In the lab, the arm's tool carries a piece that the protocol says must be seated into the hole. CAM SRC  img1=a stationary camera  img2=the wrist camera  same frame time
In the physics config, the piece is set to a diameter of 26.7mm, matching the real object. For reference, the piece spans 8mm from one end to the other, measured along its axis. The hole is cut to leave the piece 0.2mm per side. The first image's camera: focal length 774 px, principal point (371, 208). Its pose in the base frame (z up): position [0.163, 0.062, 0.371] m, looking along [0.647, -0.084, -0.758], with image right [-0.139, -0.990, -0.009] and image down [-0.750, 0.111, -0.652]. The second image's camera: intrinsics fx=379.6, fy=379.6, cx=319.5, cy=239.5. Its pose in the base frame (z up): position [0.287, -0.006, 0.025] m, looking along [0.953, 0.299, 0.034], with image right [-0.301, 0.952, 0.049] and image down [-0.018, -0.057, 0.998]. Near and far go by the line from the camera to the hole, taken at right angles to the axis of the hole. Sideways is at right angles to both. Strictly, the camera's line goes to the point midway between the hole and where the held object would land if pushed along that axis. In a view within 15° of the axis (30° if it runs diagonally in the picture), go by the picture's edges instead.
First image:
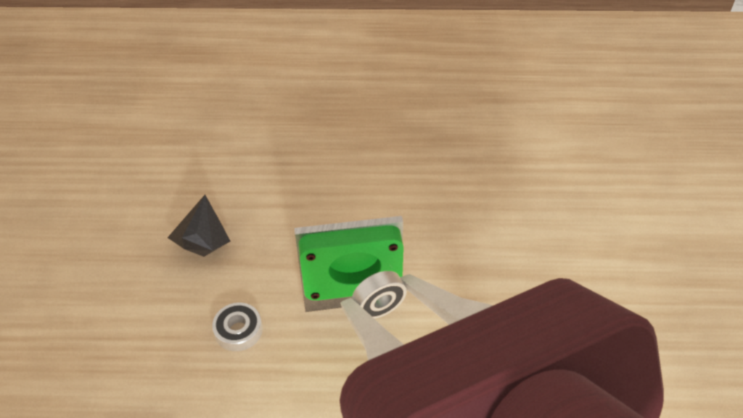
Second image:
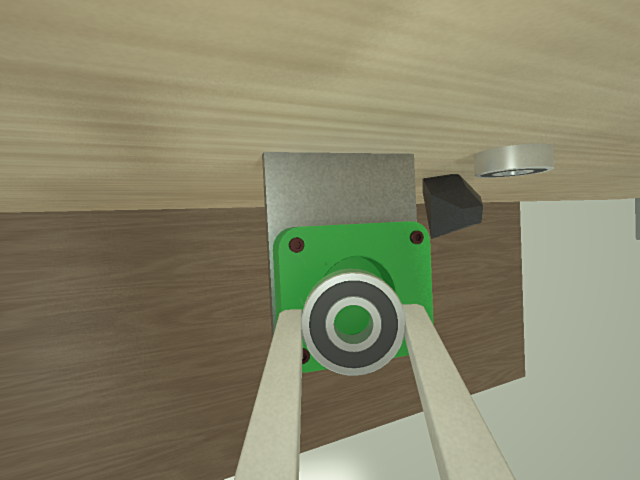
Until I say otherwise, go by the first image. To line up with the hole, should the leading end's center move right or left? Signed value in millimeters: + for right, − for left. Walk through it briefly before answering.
Leading end at (375, 289), hole at (354, 269)
Gap along the axis ≈ 15.1 mm
Pushed straight in, it lands at (371, 265)
Its miss has a component of 17.2 px right
Scale that way ≈ 1.94 px/mm
Offset = 17.2 / 1.94 = 8.9 mm
So: -8.9
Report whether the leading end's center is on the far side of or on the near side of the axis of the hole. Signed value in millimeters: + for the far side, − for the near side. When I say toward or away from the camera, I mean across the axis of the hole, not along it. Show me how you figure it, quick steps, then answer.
The first image: leading end at (375, 289), hole at (354, 269)
The second image: leading end at (351, 316), hole at (358, 298)
Let g be the gap along the axis, d the offset away from the first image's camera, and s the offset to the right in the first image
s ≈ 8.9 mm
In the first image it looks 11.6 mm out along the axis: 0.81 g + 0.59 d - 0.01 s = 11.6
In the second image it looks 5.3 mm across the axis (down is positive): -0.85 d + 0.52 s = 5.3
Solving: g = 15.0 mm, d = -0.8 mm
So: -0.8
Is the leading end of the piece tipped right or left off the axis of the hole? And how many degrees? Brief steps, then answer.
Leading end at (375, 289)
10 mm back along its center line: (384, 304)
If it were straight, that would be at (378, 306)
The difference has a component of 6.3 px right
At about 2.02 px/mm, that's 6.3 / 2.02 = 3.1 mm
Its back end leans asin(3.1 / 10) = 18° that way, so its leading end points left
So: 18° left
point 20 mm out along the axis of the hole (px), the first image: (360, 301)
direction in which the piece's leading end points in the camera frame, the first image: [-0.44, -0.67, 0.59]
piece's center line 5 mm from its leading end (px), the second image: (352, 321)
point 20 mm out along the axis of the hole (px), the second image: (388, 311)
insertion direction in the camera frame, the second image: [-0.30, -0.02, 0.95]
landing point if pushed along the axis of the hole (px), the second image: (333, 306)
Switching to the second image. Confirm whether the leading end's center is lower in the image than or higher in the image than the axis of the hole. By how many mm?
5.7 mm lower
